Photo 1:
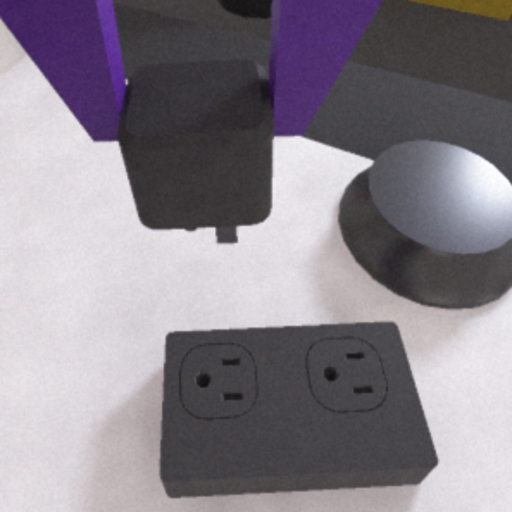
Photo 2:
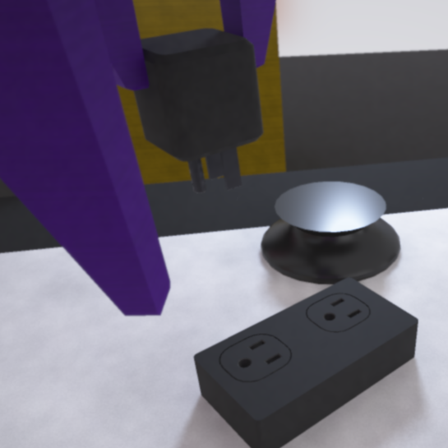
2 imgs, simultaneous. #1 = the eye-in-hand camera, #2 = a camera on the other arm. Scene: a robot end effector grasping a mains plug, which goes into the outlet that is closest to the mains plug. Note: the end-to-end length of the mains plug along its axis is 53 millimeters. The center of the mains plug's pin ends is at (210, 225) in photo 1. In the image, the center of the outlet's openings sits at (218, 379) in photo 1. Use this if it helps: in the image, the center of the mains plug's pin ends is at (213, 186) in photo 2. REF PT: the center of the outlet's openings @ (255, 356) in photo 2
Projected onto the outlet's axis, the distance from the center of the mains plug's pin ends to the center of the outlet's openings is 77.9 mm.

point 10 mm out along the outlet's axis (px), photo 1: (217, 368)
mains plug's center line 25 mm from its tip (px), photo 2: (202, 123)
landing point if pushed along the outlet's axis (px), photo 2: (235, 339)
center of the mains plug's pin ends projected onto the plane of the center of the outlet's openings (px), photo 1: (216, 338)
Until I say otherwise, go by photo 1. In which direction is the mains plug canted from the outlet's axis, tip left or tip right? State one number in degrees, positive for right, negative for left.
2
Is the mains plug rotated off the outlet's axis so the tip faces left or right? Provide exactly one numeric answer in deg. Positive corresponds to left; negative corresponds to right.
-2
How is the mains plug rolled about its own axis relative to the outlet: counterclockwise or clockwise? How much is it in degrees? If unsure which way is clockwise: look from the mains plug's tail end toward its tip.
1° clockwise
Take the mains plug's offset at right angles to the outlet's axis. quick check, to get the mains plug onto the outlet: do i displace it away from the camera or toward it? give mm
toward the camera, 15.9 mm
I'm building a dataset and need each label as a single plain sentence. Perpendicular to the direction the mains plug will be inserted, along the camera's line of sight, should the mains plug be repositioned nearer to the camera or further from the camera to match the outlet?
It should be repositioned nearer to the camera.
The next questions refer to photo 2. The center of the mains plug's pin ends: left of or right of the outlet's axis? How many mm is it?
7.9 mm left
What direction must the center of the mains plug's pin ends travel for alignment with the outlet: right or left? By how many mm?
7.9 mm right
